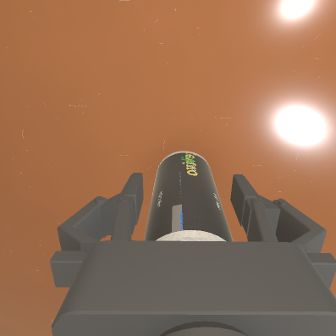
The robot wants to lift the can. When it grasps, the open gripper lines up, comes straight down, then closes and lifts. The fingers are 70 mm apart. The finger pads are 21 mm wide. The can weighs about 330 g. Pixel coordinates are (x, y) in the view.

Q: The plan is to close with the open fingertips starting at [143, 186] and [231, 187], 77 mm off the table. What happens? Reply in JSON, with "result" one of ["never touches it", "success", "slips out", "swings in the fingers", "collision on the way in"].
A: {"result": "slips out"}
